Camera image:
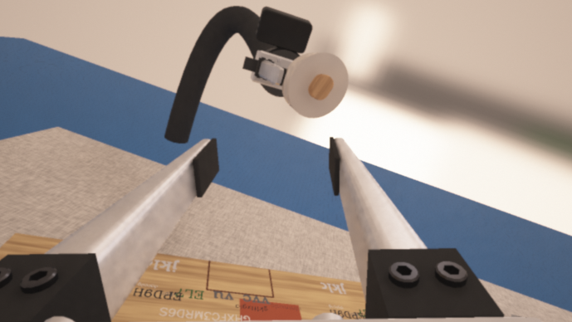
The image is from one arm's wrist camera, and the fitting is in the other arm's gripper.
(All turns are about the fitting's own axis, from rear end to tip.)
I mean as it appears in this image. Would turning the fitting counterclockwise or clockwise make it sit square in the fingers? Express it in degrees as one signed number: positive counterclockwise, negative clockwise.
18
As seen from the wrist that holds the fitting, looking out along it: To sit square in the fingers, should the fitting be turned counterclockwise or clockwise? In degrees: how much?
18 deg clockwise
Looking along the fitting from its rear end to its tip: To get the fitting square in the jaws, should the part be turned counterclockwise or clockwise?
clockwise
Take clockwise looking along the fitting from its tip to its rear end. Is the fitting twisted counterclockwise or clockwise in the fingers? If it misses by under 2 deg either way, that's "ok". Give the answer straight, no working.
clockwise
